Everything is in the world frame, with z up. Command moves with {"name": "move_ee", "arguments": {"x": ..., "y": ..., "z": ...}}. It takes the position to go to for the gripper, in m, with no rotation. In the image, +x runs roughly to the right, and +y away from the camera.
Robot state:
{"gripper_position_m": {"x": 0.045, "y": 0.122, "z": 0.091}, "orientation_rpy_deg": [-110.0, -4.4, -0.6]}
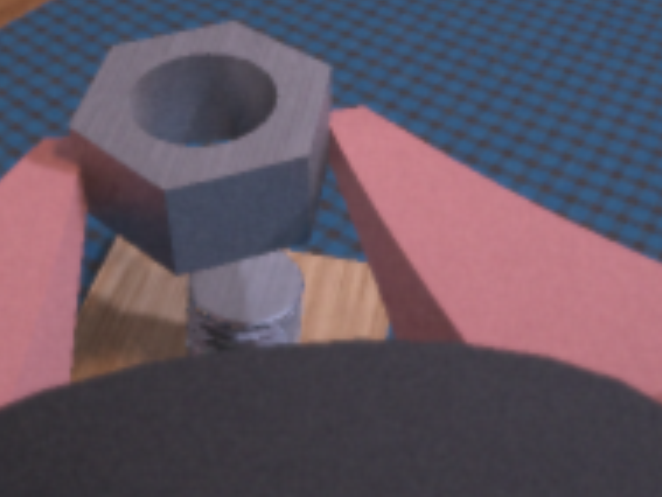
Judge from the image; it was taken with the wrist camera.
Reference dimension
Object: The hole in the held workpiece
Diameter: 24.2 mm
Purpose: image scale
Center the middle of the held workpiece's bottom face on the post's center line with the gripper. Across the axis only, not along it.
{"name": "move_ee", "arguments": {"x": 0.053, "y": 0.128, "z": 0.091}}

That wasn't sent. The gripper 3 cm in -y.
{"name": "move_ee", "arguments": {"x": 0.045, "y": 0.092, "z": 0.091}}
